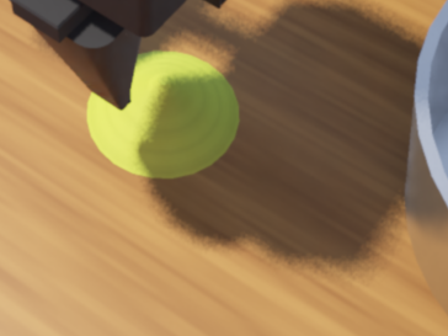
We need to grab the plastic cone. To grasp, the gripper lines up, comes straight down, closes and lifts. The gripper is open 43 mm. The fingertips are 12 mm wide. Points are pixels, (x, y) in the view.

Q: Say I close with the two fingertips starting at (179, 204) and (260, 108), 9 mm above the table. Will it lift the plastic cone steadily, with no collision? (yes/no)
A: no
